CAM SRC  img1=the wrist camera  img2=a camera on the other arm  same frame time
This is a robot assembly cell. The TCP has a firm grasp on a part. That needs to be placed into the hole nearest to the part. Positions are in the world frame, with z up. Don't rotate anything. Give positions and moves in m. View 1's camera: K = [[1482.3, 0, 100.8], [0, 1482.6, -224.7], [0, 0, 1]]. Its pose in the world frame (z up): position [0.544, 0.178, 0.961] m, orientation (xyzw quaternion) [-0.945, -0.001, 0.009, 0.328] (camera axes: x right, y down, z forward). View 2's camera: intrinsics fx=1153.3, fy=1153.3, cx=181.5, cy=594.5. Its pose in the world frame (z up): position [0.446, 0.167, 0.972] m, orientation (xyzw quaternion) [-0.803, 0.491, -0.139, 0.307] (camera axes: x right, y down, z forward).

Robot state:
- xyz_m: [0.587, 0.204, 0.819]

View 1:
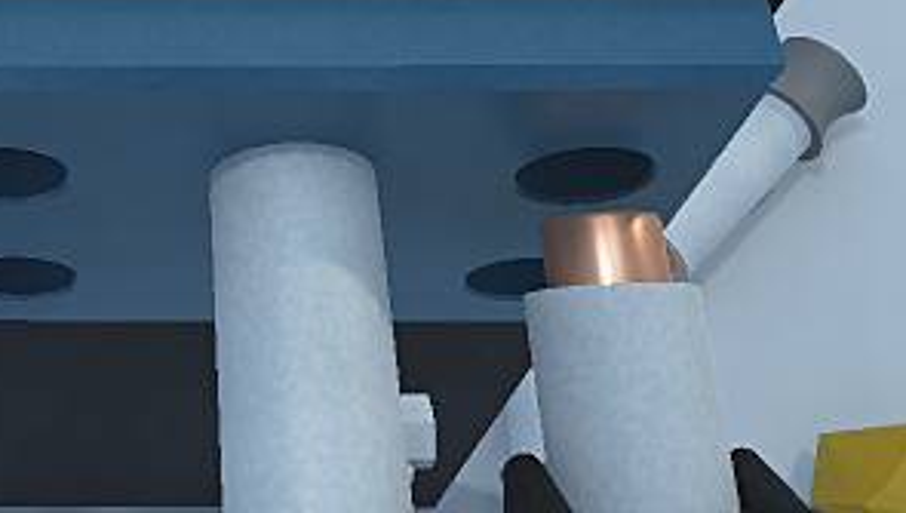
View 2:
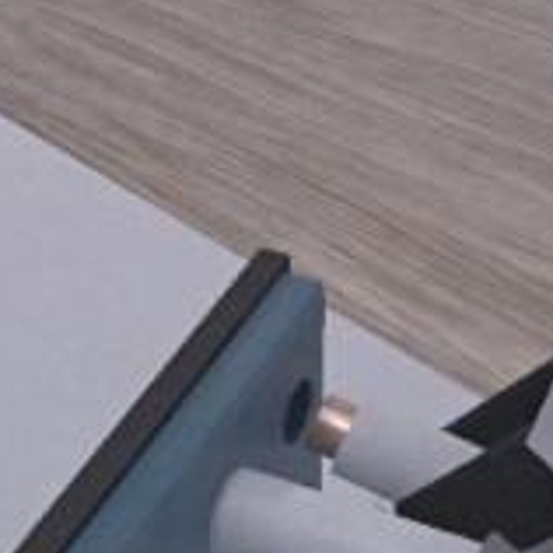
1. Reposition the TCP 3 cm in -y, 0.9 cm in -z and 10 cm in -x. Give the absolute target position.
[0.487, 0.174, 0.810]
